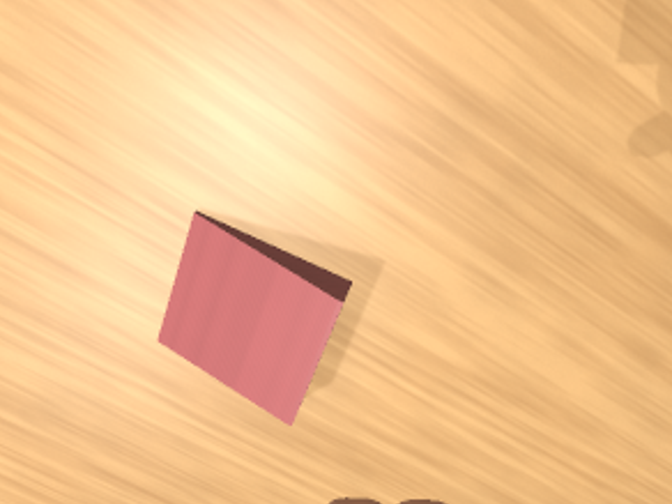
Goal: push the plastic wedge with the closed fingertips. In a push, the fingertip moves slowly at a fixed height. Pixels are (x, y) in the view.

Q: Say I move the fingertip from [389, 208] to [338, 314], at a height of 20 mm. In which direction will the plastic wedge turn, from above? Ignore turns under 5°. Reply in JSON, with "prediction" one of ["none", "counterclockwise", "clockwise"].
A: {"prediction": "clockwise"}

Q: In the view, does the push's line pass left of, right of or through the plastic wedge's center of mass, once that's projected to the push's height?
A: Right of it

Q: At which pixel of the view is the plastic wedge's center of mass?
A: [268, 327]
